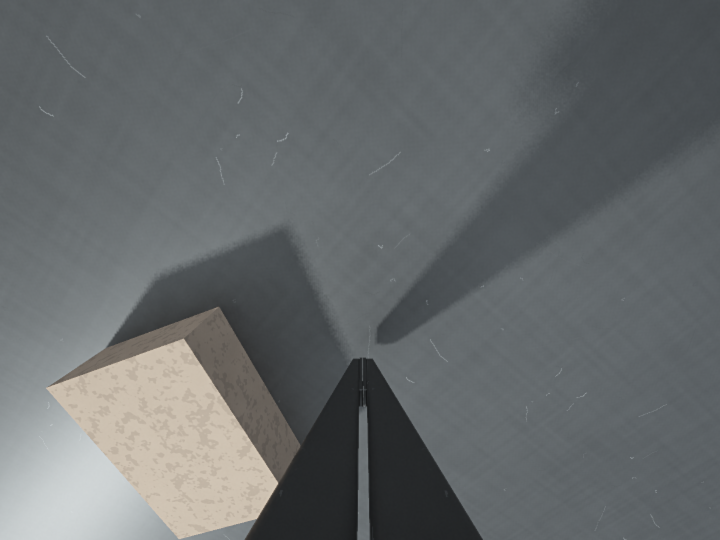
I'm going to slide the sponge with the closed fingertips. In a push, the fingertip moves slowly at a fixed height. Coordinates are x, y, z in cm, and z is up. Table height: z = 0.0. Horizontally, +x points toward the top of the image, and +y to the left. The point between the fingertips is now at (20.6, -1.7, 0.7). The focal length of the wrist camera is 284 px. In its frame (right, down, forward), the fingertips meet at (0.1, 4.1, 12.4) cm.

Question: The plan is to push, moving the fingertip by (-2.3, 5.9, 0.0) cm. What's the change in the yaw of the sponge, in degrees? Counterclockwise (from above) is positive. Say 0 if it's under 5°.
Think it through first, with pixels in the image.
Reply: The push goes from (362, 364) to (234, 406).
In the image, it goes mostly left.
The center of mass is at (198, 427). Projected to the push's height, it's at (205, 416).
The push's line passes through the center of mass.
Pushing left, through the center of mass, slides it with almost no turn.
Answer: 0
